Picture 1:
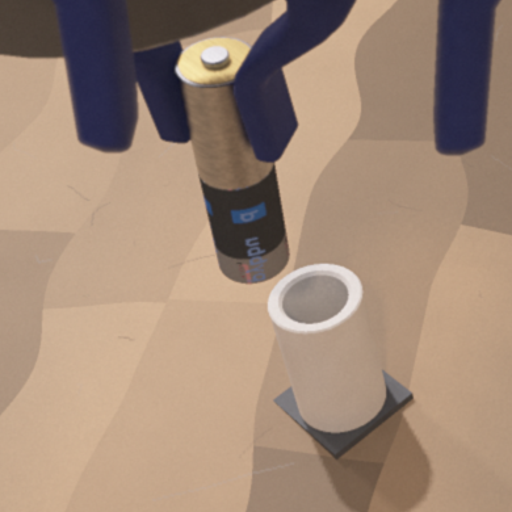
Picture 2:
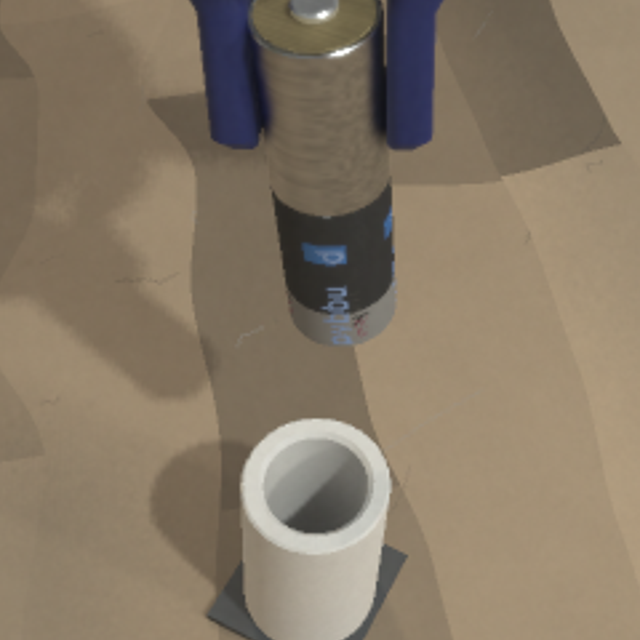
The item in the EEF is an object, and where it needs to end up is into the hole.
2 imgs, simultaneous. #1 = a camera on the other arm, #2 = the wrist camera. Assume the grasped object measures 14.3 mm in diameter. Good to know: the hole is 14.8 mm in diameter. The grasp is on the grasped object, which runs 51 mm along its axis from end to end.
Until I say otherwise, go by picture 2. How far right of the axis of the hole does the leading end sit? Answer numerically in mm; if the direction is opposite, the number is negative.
2.1

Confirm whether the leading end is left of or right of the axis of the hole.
right

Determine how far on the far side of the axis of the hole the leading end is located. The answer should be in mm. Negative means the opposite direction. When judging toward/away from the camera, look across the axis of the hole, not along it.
13.4

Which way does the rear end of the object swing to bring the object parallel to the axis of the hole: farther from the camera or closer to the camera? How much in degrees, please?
closer, 1°
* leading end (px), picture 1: (254, 258)
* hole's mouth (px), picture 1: (314, 296)
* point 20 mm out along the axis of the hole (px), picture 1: (296, 229)
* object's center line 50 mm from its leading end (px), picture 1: (215, 60)
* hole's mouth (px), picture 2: (316, 481)
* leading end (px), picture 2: (343, 305)
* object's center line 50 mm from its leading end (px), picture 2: (314, 10)
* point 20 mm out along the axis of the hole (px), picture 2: (320, 405)
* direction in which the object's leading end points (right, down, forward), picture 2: [-0.01, 0.70, 0.72]
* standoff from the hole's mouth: 23.8 mm
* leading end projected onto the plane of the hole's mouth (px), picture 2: (336, 400)
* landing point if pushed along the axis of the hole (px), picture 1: (279, 339)
